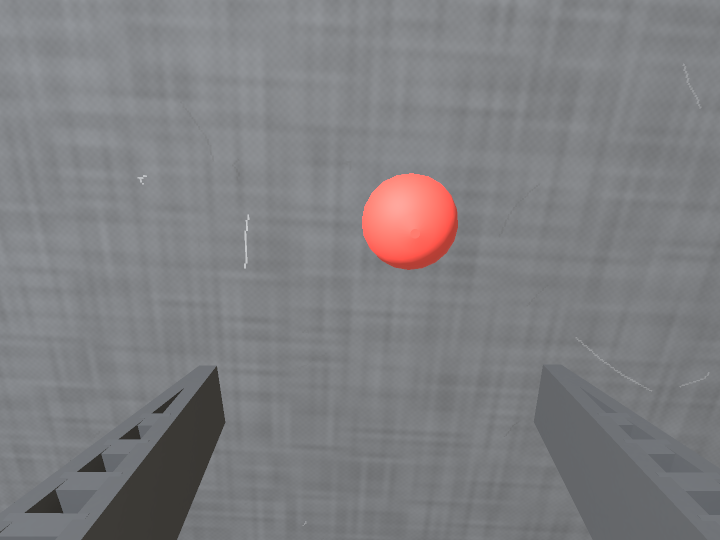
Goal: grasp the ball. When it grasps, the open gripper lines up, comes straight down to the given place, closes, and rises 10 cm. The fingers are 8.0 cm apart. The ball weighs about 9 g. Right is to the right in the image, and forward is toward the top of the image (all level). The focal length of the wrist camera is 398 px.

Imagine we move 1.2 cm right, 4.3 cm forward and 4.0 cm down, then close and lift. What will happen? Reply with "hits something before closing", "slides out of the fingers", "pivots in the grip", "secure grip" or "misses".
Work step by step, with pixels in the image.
Open fingertips: (287, 201) and (544, 198)
Their height above the table: 1.8 cm
Way in: clear.
The fingers overlap it by 1.3 cm from their tips.
Width at the pads: 2.9 cm
Once gripped, the pads press on it about 10° from head-on.
Weight: about 9 g
Center of mass: (409, 222), 0.7 cm horizontally from the middle of where it's gripped
The pads can hold that.
Answer: secure grip

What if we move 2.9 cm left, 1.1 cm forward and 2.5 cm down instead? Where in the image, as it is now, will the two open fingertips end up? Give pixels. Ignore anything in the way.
(151, 312) and (414, 311)

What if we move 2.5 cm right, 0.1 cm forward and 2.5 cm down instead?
(328, 343) and (586, 342)
